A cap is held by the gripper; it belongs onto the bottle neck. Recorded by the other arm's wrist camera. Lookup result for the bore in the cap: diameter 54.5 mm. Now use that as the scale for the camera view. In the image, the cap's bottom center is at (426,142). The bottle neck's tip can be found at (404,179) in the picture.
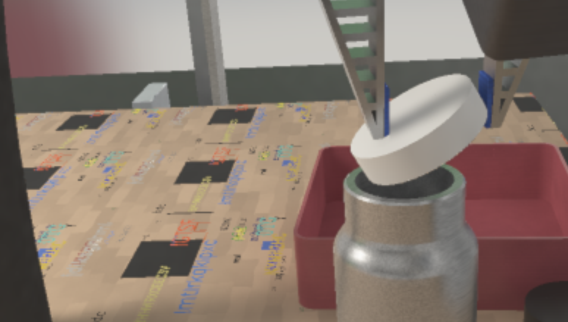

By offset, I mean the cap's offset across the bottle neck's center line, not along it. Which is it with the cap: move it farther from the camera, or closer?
Move it closer to the camera, 3.8 mm.
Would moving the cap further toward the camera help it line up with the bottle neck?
Yes
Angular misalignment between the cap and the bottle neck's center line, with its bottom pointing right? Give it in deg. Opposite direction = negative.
28
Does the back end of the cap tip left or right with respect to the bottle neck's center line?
left
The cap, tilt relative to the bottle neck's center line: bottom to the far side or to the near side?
far side
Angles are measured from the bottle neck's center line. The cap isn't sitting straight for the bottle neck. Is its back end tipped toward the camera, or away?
Toward
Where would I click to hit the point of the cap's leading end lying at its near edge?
(430,171)
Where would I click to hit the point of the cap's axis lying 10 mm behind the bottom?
(414,123)
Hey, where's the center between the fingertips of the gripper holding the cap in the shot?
(434,128)
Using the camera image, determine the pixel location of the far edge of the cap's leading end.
(422,116)
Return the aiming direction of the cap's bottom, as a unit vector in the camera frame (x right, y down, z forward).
[0.53, 0.76, 0.38]
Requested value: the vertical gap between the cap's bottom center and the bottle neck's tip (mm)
15.6 mm
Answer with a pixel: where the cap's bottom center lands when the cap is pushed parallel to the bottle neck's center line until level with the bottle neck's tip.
(426,175)
